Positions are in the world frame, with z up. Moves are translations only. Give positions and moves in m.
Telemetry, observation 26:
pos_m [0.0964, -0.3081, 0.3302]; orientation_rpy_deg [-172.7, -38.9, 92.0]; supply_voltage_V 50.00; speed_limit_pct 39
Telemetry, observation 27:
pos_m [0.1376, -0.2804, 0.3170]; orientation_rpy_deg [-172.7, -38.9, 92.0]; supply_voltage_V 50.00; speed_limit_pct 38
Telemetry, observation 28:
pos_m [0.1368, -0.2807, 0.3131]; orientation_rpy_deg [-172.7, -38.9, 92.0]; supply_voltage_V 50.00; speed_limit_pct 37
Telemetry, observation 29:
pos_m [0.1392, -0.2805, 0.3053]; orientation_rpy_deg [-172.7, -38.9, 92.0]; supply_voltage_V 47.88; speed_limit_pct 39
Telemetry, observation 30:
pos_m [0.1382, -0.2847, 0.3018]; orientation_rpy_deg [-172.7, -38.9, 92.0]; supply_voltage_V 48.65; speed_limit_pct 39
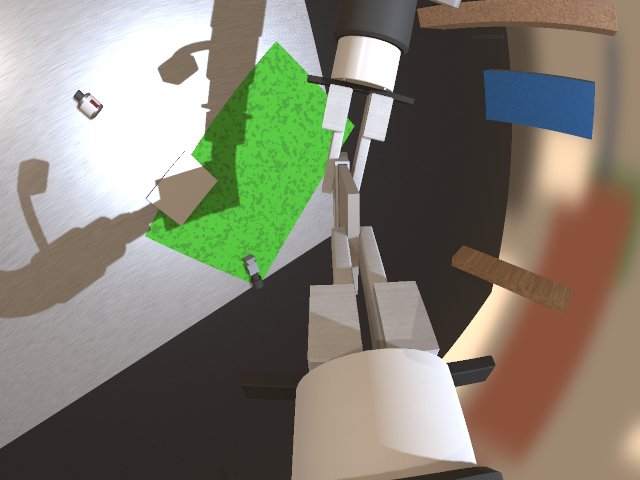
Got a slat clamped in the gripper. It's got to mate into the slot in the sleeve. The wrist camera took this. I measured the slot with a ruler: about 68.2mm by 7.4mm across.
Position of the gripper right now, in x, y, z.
[0.1382, -0.2847, 0.3018]

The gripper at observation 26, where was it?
[0.0964, -0.3081, 0.3302]

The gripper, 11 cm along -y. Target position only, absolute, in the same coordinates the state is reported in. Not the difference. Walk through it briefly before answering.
Now at [0.1382, -0.2847, 0.3018]
Move by [0.0000, -0.1100, 0.0000]
x: 0.1382 + 0.0000 = 0.1382
y: -0.2847 - 0.1100 = -0.3947
z: 0.3018 + 0.0000 = 0.3018
Answer: [0.1382, -0.3947, 0.3018]

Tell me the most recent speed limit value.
39%
